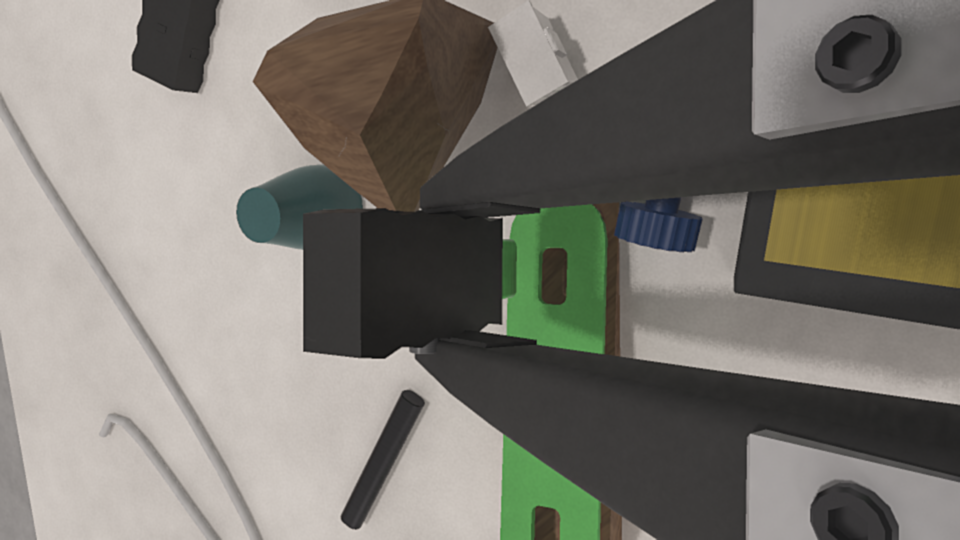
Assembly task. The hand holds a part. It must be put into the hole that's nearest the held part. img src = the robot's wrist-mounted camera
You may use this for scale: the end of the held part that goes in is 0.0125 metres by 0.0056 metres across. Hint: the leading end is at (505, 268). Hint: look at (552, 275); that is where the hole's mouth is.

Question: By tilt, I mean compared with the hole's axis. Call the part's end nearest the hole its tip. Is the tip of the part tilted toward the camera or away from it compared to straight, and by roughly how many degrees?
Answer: Toward the camera, 5°
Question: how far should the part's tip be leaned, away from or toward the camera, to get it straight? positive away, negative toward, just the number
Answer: +5°
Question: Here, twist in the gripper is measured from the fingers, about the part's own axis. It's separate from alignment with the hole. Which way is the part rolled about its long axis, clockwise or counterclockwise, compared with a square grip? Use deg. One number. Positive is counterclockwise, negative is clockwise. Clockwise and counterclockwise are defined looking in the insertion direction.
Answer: 0
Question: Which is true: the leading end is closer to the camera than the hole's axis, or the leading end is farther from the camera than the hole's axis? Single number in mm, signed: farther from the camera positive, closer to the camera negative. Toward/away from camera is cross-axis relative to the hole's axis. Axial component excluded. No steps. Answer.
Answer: 4
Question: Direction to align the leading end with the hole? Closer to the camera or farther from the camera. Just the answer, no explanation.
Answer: Closer
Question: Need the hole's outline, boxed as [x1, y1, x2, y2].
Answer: [537, 246, 567, 305]
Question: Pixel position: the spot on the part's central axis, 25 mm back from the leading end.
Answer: (446, 273)
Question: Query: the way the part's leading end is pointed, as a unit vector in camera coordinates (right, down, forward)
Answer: [0.45, -0.02, 0.89]
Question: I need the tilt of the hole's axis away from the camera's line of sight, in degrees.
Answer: 16
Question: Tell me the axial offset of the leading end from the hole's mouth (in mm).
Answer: 21
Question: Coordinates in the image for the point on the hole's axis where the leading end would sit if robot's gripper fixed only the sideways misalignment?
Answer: (524, 274)
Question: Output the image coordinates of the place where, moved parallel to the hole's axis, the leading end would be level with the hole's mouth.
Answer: (535, 269)
